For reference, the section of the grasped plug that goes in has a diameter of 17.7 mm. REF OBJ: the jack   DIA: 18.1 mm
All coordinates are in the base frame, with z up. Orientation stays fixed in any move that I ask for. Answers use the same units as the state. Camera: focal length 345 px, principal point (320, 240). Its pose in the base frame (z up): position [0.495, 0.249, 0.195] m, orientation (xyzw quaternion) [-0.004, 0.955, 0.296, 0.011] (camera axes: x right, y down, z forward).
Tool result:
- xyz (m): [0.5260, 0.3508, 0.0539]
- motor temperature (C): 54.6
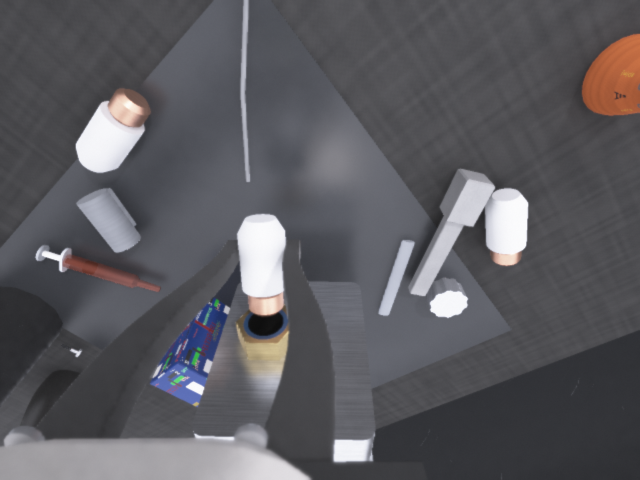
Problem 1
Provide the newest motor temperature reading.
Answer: 54.6 C
